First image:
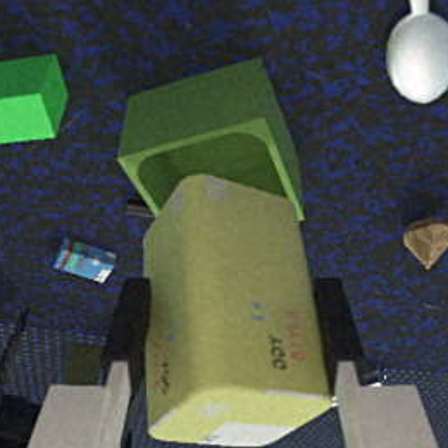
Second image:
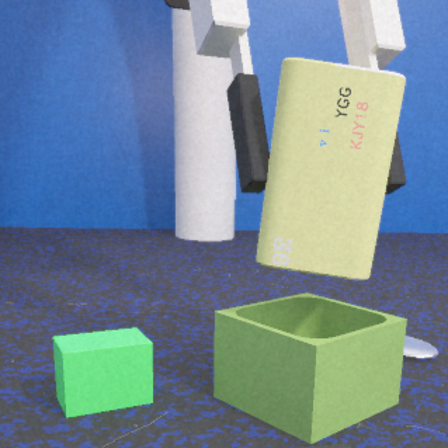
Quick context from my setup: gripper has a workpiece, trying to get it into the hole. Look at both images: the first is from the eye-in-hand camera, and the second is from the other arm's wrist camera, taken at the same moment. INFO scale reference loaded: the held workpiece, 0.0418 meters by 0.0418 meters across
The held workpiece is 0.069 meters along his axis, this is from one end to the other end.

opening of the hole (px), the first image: (215, 190)
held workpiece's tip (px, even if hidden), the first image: (218, 224)
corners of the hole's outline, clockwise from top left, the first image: (127, 162), (258, 125), (295, 216), (180, 242)
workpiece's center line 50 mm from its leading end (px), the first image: (232, 359)
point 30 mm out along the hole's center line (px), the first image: (213, 255)
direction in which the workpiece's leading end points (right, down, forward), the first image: [-0.10, -0.85, 0.52]
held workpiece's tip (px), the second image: (312, 264)
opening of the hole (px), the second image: (311, 315)
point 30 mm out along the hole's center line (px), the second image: (315, 238)
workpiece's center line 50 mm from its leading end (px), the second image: (333, 129)
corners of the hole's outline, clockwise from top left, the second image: (224, 311), (307, 294), (397, 318), (316, 342)
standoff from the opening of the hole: 19 mm
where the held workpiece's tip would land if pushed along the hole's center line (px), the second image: (309, 312)
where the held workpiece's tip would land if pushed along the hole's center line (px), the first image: (218, 182)
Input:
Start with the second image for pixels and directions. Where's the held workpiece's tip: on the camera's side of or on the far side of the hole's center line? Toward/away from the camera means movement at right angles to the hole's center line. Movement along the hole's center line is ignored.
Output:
far side
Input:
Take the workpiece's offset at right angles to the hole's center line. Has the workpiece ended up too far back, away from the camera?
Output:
Yes
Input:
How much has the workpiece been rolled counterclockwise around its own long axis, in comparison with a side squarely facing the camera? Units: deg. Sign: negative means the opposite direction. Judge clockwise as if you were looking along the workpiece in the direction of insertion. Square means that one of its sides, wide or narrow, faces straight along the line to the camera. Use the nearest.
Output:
2
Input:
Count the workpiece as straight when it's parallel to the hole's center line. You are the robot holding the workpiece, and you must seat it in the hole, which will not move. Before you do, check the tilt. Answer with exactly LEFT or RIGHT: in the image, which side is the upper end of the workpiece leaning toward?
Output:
RIGHT
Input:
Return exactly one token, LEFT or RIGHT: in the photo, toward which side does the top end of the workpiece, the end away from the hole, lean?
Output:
RIGHT
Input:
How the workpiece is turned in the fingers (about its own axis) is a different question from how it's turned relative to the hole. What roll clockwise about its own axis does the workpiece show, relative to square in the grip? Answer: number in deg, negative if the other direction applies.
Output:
29
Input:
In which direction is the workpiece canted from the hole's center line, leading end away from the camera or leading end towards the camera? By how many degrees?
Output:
towards, 1°
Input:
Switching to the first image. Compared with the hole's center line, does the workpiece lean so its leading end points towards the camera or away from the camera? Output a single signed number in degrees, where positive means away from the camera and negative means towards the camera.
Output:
-2
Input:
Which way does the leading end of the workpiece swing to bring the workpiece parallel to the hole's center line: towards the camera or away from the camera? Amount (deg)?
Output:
away, 2°
